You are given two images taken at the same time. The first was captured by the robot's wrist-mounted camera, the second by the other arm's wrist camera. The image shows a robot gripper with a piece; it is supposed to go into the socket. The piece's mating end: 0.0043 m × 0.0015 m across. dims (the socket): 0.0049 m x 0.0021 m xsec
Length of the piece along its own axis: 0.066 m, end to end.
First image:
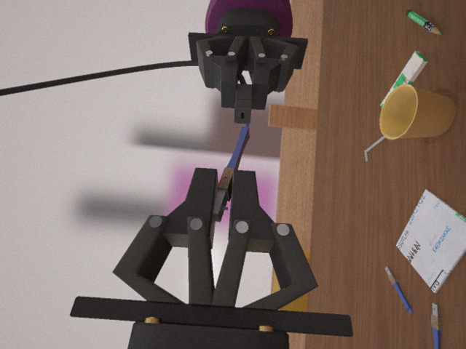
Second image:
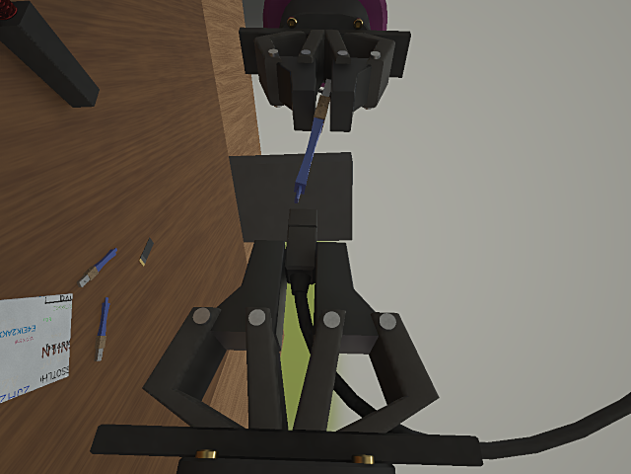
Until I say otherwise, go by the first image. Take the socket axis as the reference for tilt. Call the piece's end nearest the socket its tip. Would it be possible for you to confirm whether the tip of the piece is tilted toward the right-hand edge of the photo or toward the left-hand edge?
It is tilted toward the right-hand edge.

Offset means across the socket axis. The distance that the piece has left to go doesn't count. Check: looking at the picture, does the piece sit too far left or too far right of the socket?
Too far right

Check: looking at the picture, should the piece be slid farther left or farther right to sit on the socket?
Farther left

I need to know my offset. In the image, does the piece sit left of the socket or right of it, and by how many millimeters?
Right of it, 3 mm

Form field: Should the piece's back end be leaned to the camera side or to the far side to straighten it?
The back end should be leaned 7° to the far side.

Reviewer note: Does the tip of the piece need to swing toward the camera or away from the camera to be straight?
The tip needs to swing 7° toward the camera.

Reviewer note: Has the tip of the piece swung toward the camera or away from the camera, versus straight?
The tip has swung 7° away from the camera.
